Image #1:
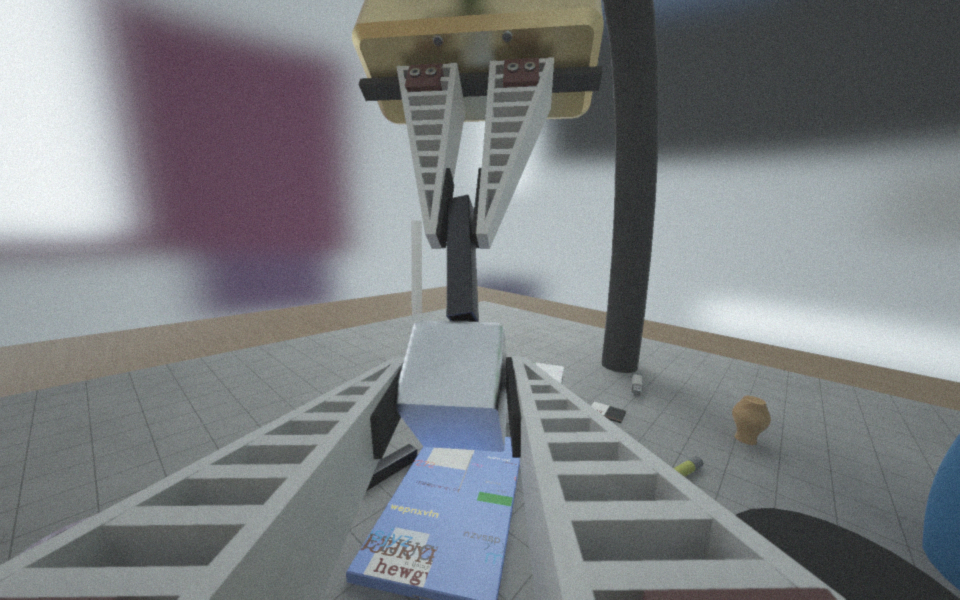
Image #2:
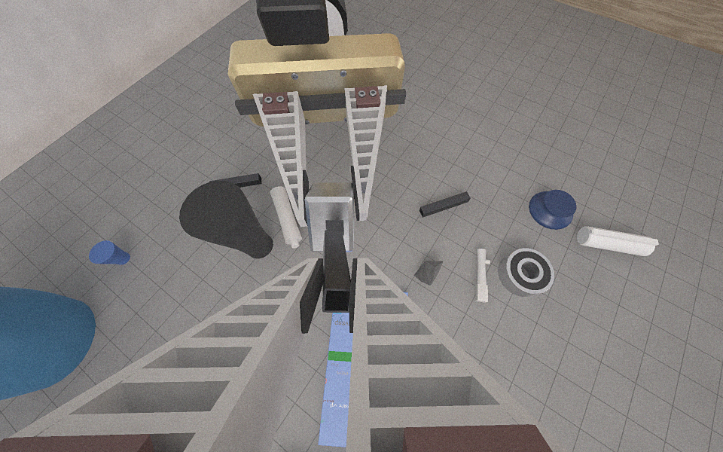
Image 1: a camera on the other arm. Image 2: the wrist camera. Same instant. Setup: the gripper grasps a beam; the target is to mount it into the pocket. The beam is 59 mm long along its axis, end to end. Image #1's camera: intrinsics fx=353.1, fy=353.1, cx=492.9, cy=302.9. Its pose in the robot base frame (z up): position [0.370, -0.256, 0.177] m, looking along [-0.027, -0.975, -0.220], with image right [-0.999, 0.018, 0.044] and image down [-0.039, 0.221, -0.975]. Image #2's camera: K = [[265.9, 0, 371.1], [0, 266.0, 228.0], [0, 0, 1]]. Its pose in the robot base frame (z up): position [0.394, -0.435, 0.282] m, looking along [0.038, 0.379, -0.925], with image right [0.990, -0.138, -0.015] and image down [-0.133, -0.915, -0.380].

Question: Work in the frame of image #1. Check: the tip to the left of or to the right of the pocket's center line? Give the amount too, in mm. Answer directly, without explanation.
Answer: 0 mm
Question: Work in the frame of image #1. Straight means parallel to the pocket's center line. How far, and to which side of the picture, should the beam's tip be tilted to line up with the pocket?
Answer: 9° to the left
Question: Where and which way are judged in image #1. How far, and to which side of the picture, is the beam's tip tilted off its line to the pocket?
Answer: 9° to the right
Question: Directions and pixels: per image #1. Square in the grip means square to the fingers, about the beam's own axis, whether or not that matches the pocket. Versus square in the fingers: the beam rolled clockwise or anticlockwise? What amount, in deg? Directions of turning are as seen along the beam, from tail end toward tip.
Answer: clockwise, 8 degrees
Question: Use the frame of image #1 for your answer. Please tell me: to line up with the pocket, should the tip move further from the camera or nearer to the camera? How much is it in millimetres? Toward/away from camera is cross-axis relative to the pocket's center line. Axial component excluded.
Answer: 0 mm
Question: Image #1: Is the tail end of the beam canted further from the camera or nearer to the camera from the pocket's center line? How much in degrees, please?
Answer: nearer, 6 degrees
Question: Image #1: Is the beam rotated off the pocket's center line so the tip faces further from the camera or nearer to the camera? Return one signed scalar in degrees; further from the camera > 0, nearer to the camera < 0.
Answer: 6
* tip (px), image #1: x=463, y=319
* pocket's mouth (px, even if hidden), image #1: x=458, y=349
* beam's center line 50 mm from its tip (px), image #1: x=461, y=218
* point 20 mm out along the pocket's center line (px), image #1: x=465, y=303
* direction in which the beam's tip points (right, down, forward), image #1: [0.06, 0.86, -0.51]
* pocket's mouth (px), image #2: x=334, y=228
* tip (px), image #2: x=332, y=238
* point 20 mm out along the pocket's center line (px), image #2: x=331, y=245
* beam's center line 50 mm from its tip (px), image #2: x=336, y=287
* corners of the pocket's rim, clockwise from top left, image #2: x=325, y=220, x=343, y=220, x=343, y=235, x=326, y=235
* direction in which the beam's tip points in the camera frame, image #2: [-0.16, -0.34, 0.93]
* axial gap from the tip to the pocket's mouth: 13 mm
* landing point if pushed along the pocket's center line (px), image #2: x=334, y=228
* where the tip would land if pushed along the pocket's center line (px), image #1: x=458, y=349
